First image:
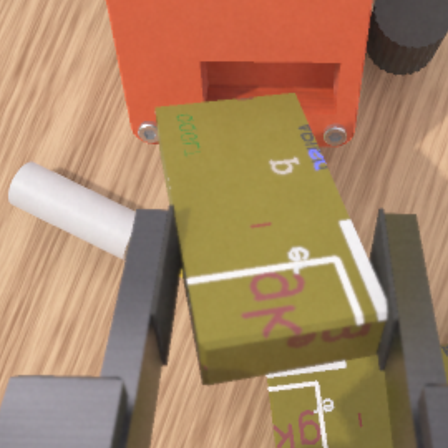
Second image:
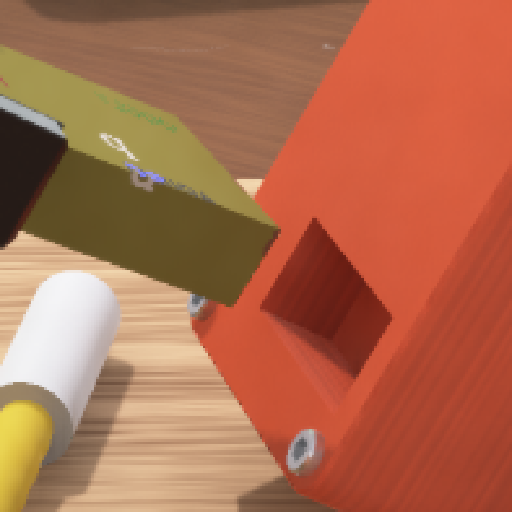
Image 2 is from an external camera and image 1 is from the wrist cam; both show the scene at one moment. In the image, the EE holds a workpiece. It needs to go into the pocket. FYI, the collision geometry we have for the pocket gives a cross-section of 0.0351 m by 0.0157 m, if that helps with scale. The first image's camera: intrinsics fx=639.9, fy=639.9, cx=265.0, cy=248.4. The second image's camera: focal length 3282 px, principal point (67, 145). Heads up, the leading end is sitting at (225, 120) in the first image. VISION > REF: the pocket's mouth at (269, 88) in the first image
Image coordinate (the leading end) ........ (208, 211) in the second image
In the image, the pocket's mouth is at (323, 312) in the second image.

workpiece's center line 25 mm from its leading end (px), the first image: (247, 192)
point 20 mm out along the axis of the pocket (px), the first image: (268, 138)
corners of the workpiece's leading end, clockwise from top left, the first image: (158, 107), (289, 94), (286, 132), (163, 146)
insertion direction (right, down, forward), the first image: [0.02, -0.75, 0.66]
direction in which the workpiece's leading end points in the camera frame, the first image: [-0.22, -0.73, 0.65]
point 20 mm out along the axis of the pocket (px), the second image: (204, 258)
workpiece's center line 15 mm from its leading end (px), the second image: (127, 180)
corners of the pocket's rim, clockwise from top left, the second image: (314, 215), (393, 317), (333, 415), (259, 308)
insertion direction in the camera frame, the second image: [0.84, 0.39, 0.37]
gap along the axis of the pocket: 18 mm
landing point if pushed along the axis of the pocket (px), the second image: (315, 261)
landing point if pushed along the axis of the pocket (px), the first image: (230, 75)

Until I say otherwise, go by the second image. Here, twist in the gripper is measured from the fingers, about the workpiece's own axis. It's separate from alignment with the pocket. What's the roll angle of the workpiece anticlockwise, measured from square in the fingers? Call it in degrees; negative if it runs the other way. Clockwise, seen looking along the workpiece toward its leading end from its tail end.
-2

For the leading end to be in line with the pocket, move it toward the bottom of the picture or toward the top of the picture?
down

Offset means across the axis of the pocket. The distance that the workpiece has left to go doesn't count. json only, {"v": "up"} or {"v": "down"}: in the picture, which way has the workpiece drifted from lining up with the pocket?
{"v": "up"}

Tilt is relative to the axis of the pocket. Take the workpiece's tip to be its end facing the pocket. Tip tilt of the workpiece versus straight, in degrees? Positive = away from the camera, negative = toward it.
+14°

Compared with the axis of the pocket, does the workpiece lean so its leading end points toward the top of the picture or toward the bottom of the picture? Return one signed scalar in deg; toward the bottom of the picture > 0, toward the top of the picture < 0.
-3

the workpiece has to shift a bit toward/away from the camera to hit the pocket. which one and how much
toward, 9 mm

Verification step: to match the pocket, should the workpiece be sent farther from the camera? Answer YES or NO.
NO
